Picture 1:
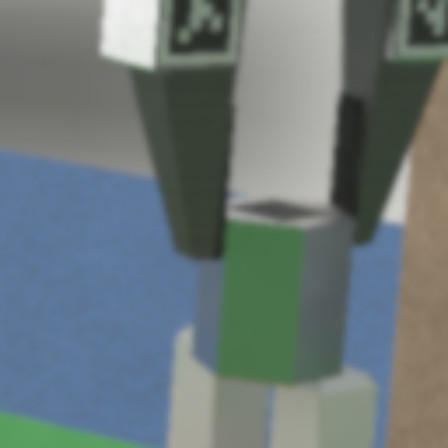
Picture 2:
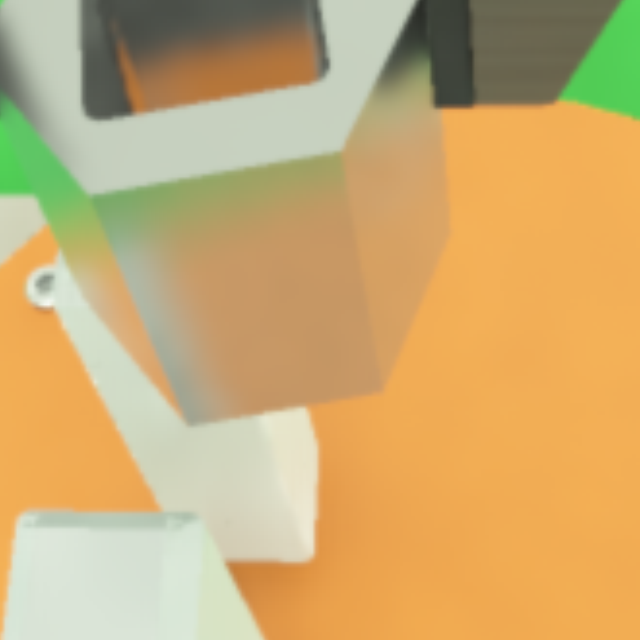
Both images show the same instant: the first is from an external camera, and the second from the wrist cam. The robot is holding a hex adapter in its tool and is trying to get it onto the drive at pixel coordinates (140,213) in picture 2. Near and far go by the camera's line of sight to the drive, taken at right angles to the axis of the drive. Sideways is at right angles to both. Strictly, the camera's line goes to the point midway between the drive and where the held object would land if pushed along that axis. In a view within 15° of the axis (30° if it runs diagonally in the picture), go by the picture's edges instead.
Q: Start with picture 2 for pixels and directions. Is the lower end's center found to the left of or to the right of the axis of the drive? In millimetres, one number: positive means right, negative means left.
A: 7.1
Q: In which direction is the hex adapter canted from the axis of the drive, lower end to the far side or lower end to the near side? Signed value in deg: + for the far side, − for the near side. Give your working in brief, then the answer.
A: Lower end at (266, 267)
20 mm back along its center line: (217, 84)
If it were straight, that would be at (217, 84)
The difference has a component of 0.0 px to the far side
At about 13.4 px/mm, that's 0.0 / 13.4 = 0.0 mm
Its rear end leans asin(0.0 / 20) = 0° that way
Answer: 0
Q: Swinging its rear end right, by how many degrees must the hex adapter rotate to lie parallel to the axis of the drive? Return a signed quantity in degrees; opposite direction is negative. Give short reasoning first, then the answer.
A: Lower end at (266, 267)
20 mm back along its center line: (217, 84)
If it were straight, that would be at (217, 84)
The difference has a component of 0.0 px right
At about 17.44 px/mm, that's 0.0 / 17.44 = 0.0 mm
Its rear end leans asin(0.0 / 20) = 0° that way
Answer: 0
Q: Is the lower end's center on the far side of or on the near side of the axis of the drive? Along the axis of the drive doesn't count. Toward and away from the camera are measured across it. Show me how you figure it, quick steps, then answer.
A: Picture 2: lower end at (266, 267), drive at (140, 213)
Picture 1: lower end at (266, 366), drive at (327, 369)
Let g be the gap along the axis, d the offset away from picture 2's camera, and s the offset to the right in picture 2
s ≈ 7.1 mm
In picture 2 it looks -6.5 mm out along the axis: 0.59 g + 0.81 d - 0.04 s = -6.5
In picture 1 it looks -0.5 mm out along the axis: 0.97 g - 0.12 d - 0.22 s = -0.5
Solving: g = 0.1 mm, d = -7.8 mm
Answer: near side
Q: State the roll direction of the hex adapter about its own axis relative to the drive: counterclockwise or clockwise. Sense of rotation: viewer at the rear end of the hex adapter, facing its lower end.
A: counterclockwise
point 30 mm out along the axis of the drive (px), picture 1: (342, 193)
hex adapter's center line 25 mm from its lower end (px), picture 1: (277, 220)
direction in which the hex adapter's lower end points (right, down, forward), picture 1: [-0.08, 0.99, 0.10]
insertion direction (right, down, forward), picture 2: [-0.01, 0.51, 0.86]
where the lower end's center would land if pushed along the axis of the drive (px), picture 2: (266, 268)
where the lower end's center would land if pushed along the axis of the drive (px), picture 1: (266, 367)
